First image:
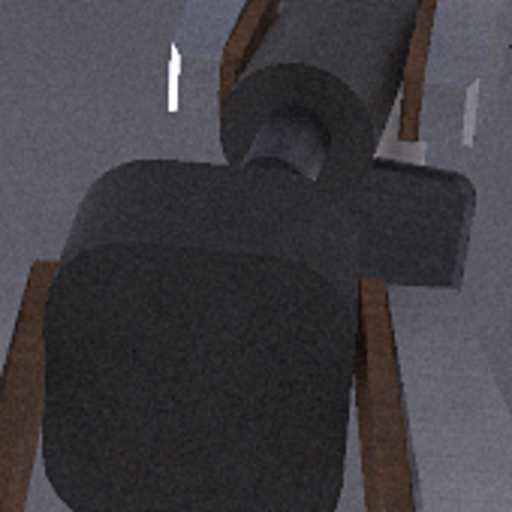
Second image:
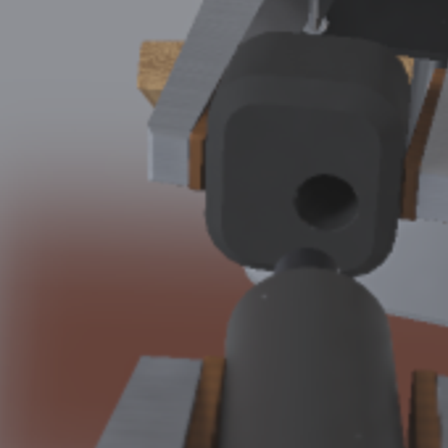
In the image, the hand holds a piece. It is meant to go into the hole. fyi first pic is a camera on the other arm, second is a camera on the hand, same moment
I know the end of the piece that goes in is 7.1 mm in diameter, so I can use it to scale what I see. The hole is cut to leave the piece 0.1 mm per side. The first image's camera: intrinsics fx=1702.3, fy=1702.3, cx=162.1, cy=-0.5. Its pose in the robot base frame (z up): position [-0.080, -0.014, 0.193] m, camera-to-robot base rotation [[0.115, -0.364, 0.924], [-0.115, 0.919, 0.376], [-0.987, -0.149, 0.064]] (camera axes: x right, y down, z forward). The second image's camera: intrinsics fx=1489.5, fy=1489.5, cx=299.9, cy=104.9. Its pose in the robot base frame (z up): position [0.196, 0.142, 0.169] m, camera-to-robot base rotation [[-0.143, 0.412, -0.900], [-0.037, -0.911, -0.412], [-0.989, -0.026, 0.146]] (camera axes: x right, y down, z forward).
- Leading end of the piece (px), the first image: [270, 188]
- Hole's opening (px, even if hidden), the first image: [255, 278]
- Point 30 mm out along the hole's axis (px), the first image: [279, 123]
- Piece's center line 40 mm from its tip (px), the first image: [341, 44]
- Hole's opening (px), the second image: [326, 203]
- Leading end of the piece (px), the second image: [306, 276]
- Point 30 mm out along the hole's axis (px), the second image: [292, 346]
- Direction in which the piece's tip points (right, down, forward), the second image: [-0.01, -0.39, 0.92]
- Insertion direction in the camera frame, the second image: [0.13, -0.41, 0.90]
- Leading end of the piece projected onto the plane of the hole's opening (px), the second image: [327, 190]
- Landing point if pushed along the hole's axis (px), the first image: [254, 295]
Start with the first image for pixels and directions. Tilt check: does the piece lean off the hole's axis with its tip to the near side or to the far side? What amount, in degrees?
Near side, 1°
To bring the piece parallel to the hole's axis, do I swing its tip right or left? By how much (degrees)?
Right, 8°
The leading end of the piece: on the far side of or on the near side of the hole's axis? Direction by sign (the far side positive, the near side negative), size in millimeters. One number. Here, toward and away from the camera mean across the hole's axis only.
2
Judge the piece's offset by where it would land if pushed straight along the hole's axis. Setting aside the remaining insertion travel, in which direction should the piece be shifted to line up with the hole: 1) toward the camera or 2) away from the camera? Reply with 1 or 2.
1
